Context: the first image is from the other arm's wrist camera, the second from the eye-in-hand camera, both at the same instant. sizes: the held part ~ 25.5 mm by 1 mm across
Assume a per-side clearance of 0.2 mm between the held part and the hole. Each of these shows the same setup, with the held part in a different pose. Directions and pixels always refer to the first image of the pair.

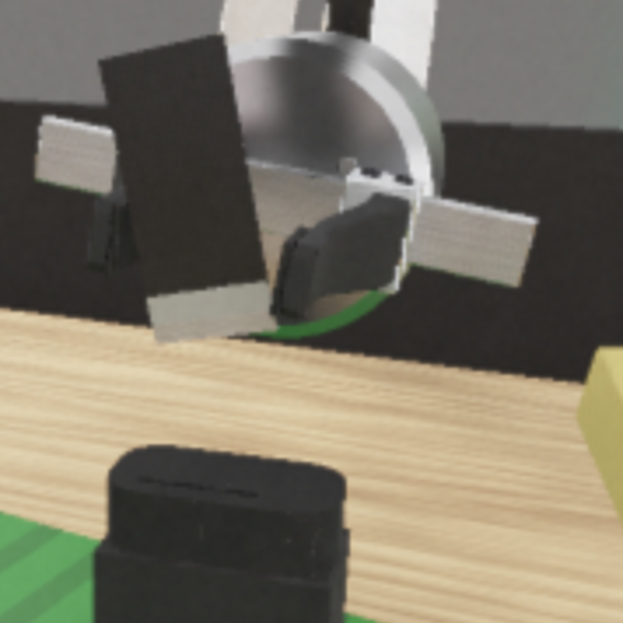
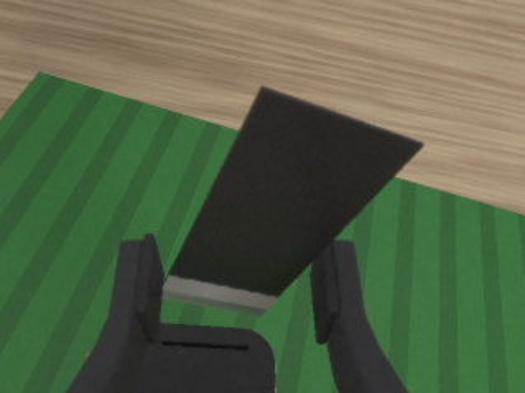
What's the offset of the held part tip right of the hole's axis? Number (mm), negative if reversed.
2.7

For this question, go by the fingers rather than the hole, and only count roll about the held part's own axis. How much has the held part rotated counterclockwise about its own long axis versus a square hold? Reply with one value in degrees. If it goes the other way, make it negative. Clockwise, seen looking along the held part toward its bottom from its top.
0
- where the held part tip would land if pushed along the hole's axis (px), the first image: [211, 481]
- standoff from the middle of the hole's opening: 31.8 mm

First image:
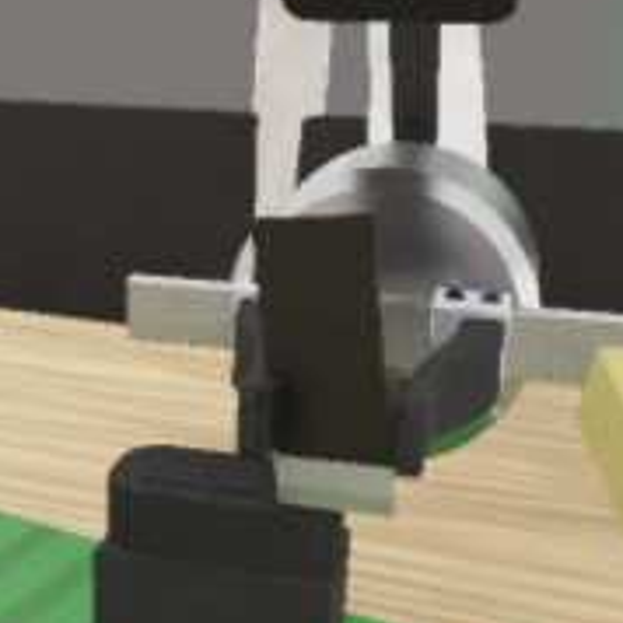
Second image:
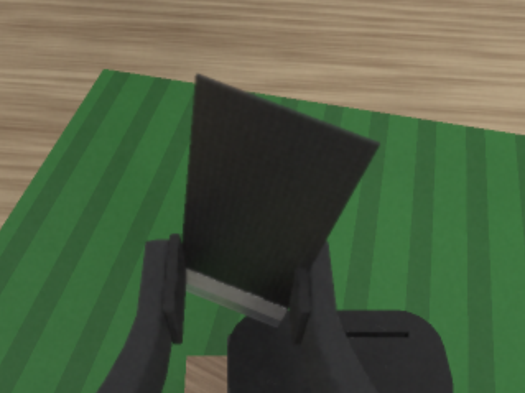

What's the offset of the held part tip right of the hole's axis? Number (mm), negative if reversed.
27.8

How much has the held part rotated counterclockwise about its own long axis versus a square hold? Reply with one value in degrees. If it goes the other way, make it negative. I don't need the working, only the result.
-20
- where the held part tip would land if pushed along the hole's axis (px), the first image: [335, 519]
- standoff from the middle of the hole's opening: 2.1 mm

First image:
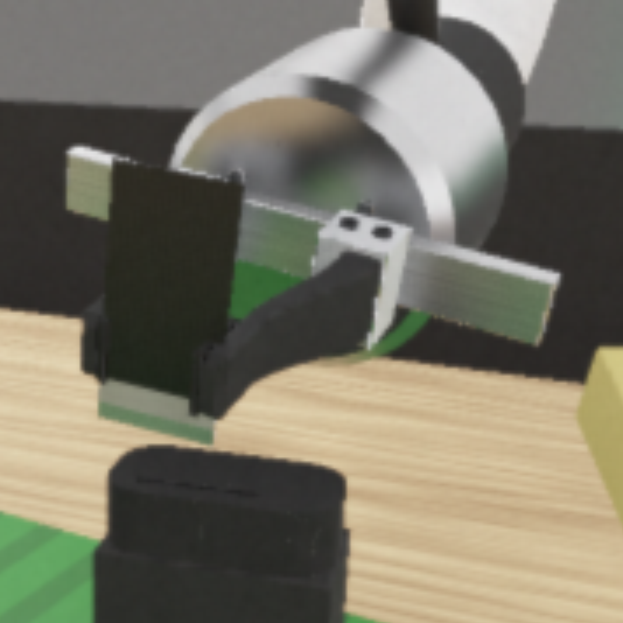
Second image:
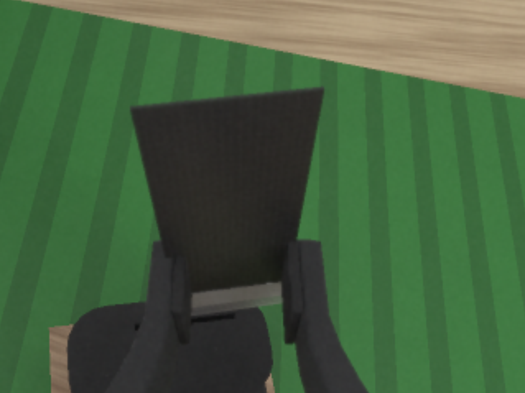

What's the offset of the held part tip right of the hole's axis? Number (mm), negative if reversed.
-9.4

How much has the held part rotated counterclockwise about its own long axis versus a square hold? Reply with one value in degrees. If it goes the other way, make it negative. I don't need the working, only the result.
9
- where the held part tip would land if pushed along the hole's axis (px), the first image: [154, 478]
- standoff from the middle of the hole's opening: 10.9 mm

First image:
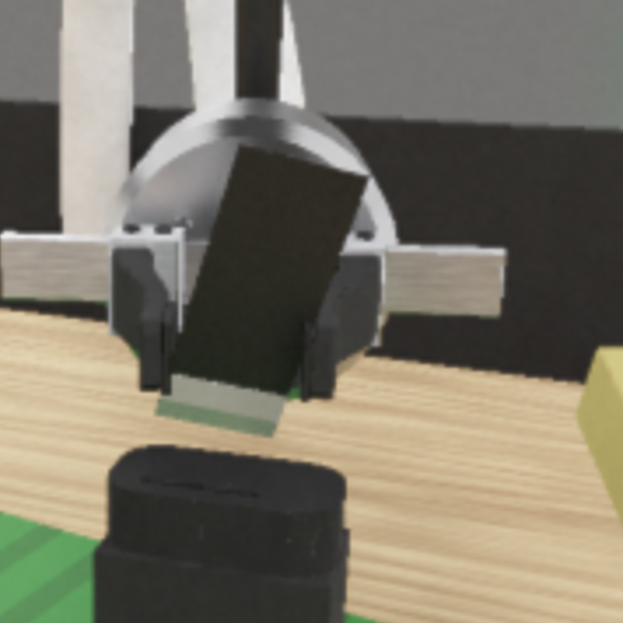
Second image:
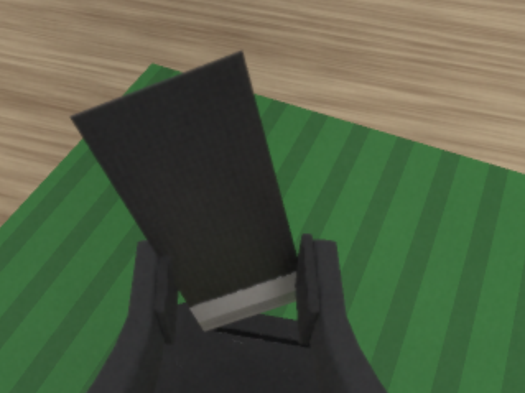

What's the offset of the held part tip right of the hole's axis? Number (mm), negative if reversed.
2.8

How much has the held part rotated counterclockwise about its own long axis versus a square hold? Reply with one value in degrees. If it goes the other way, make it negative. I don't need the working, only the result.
11
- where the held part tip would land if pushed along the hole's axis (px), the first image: [211, 487]
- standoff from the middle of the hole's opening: 13.7 mm

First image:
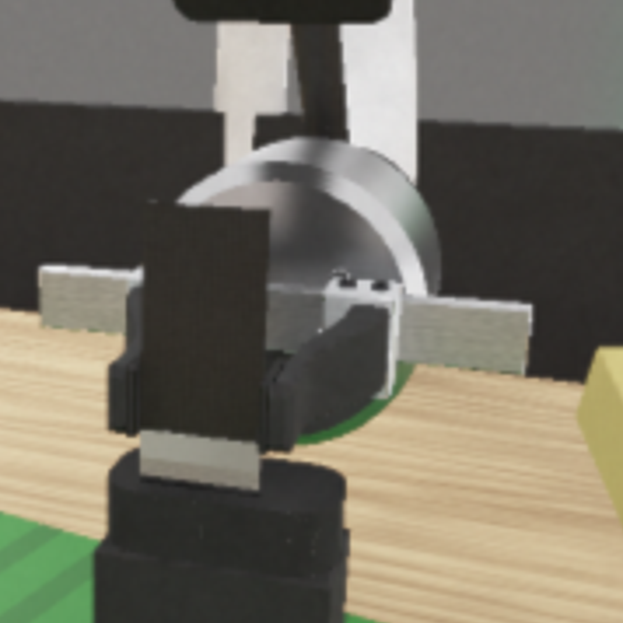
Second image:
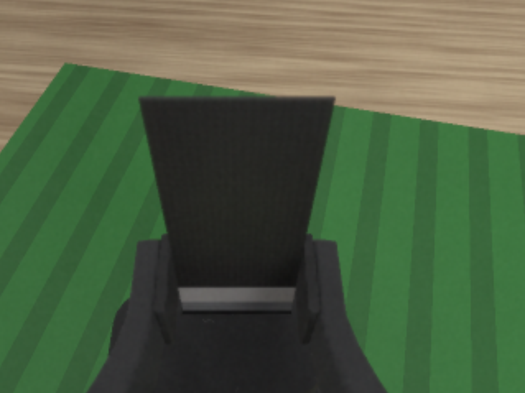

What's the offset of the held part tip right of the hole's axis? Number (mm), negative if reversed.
0.0

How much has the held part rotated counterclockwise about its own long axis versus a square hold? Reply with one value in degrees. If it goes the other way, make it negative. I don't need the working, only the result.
0
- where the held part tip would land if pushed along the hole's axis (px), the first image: [198, 486]
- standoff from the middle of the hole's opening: 1.4 mm
